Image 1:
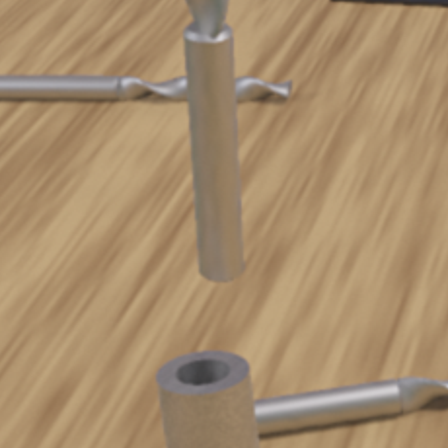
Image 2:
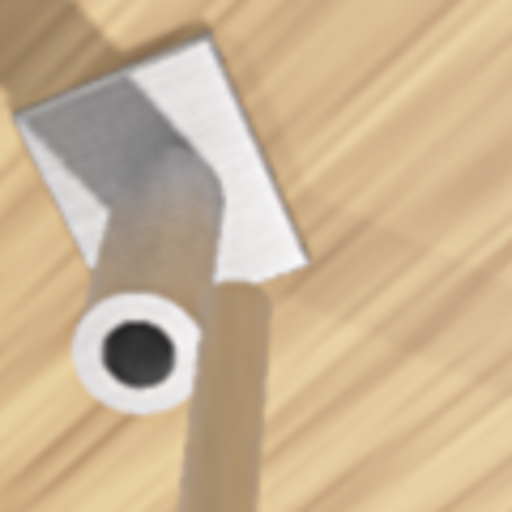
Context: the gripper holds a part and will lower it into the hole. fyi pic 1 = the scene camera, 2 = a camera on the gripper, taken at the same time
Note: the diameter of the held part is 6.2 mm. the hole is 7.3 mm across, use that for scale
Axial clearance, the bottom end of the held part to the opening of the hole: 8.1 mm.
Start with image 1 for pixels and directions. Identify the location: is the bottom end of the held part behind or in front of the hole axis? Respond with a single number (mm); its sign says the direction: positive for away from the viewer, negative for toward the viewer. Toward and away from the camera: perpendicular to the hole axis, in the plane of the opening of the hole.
+12
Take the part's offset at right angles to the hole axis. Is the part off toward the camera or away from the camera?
away from the camera
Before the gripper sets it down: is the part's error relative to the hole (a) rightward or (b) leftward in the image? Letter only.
a
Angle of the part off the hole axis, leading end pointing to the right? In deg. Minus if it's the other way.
-3
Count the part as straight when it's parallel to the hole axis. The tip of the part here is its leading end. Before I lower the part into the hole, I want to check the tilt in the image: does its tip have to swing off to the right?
Yes
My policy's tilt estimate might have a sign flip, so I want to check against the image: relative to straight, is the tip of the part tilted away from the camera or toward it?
The tip is tilted away from the camera.
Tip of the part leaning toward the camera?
No
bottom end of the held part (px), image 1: (221, 273)
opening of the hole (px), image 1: (202, 372)
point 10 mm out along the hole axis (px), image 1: (193, 303)
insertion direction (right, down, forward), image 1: [0.05, 0.86, 0.51]
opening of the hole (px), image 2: (138, 354)
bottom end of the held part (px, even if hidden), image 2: (237, 304)
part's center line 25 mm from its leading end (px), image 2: (220, 483)
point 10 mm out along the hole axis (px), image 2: (128, 404)
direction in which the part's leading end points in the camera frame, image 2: [0.04, -0.66, 0.75]
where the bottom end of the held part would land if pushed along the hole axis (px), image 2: (241, 267)
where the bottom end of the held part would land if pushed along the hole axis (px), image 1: (228, 327)
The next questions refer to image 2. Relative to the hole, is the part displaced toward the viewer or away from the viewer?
Toward the viewer
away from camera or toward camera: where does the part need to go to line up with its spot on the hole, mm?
away from camera, 10 mm
